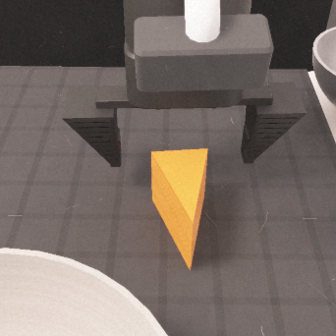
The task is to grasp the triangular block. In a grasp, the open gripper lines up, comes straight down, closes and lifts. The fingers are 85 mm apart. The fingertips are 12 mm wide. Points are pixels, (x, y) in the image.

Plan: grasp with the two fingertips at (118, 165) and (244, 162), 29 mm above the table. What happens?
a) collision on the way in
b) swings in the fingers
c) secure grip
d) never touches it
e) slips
c
